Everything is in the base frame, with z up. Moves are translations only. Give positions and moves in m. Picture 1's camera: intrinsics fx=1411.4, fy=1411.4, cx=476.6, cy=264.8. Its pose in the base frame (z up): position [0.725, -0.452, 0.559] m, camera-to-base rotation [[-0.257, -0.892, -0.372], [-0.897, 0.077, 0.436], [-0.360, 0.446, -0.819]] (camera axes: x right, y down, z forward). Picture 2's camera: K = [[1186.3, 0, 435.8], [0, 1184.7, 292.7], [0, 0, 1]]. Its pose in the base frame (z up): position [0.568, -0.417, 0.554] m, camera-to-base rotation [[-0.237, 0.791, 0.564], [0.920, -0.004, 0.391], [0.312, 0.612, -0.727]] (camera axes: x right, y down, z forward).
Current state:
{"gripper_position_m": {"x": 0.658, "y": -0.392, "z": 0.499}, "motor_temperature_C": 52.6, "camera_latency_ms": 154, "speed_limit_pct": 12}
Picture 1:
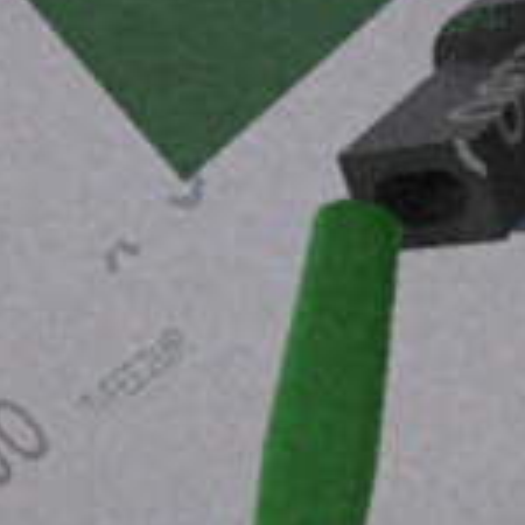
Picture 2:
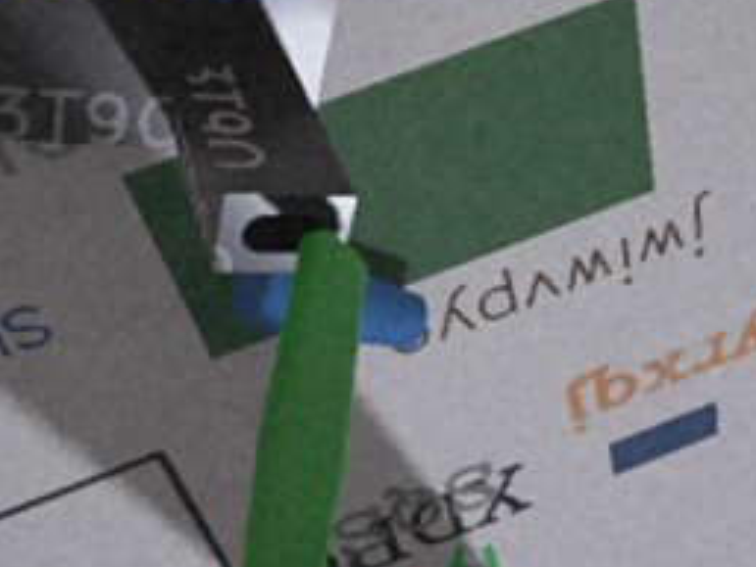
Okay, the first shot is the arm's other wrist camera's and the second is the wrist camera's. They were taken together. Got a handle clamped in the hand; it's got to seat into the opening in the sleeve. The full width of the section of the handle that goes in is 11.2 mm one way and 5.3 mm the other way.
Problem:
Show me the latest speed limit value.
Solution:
12%
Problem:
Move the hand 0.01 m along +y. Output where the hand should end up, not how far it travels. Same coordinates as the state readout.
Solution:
{"x": 0.658, "y": -0.382, "z": 0.499}
